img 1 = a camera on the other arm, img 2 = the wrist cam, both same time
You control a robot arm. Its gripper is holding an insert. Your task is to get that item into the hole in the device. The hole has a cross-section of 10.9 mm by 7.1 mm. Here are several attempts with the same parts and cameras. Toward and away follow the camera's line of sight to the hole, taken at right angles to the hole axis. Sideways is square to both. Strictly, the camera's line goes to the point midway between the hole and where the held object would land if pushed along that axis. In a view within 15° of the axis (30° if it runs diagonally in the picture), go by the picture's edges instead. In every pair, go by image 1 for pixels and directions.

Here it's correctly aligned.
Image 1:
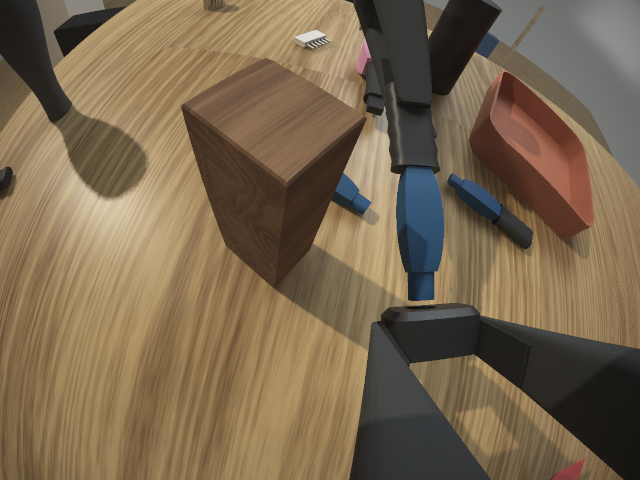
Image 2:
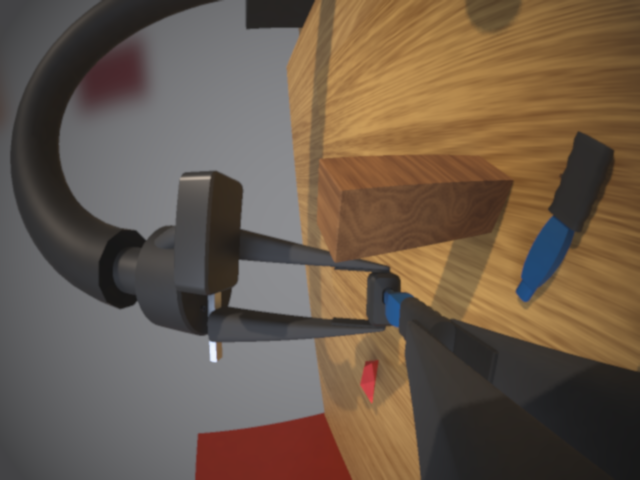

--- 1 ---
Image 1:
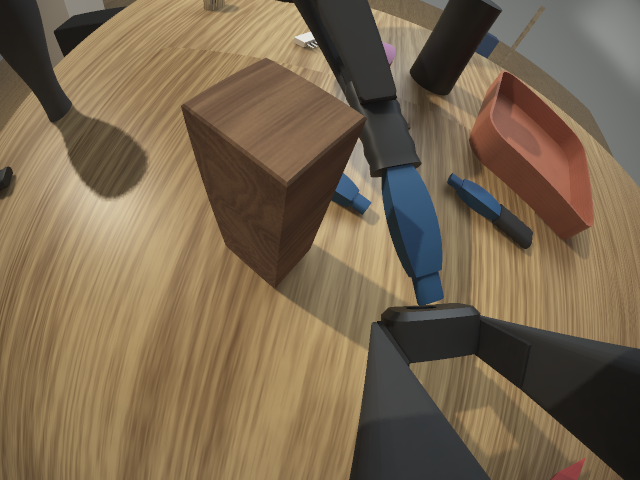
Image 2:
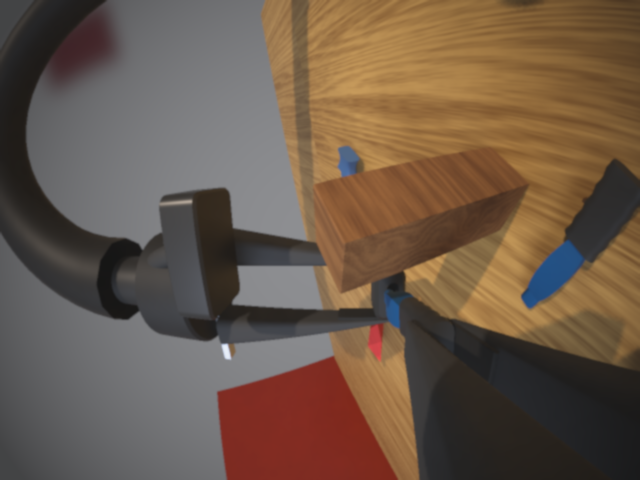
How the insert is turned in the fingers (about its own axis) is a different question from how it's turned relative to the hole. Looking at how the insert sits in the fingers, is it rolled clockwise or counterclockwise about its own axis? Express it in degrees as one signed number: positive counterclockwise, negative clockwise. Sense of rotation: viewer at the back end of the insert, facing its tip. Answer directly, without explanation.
5
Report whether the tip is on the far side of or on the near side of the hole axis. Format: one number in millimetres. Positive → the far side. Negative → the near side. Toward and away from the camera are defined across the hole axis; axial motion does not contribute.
-2
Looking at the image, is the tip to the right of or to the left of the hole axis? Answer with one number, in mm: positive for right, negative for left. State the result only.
3
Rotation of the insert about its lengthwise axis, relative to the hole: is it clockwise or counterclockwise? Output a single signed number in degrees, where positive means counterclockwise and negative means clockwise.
0
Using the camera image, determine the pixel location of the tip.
[430, 301]
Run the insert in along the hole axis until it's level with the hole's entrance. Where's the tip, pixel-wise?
[430, 308]
